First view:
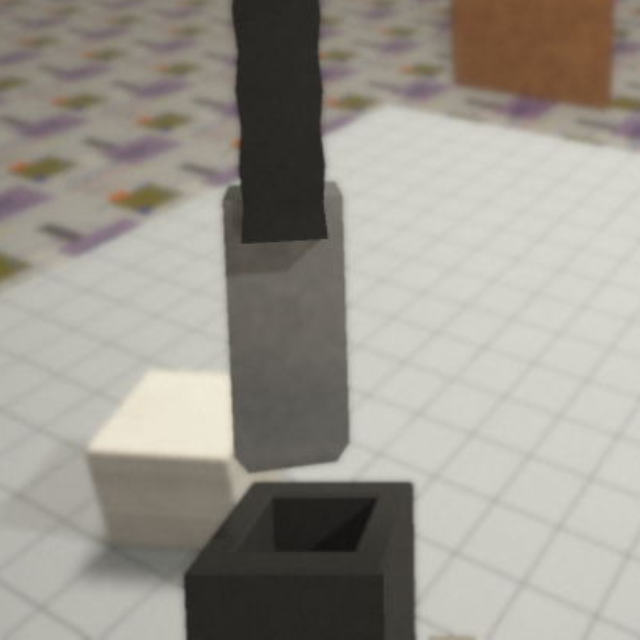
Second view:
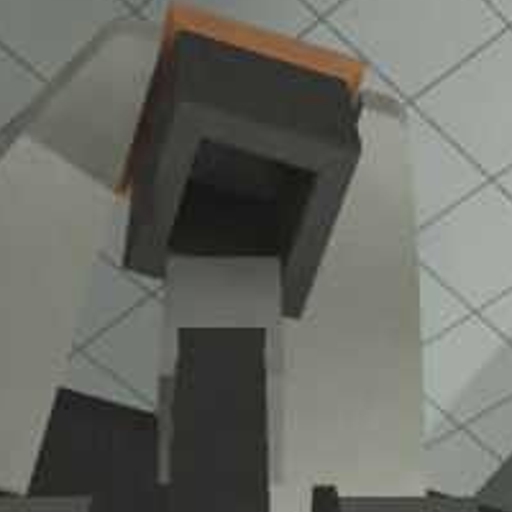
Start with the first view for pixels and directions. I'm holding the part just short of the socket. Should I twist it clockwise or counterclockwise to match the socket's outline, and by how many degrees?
Clockwise, 17 degrees.
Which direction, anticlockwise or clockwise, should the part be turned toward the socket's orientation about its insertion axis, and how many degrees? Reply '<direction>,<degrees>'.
clockwise,17
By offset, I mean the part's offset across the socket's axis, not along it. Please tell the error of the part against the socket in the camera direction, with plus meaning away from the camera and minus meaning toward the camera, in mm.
-4.3 mm
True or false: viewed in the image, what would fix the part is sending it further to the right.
True
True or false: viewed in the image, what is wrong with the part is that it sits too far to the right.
False
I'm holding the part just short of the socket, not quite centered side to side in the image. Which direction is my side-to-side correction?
Rightward.
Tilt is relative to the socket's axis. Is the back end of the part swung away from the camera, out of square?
No
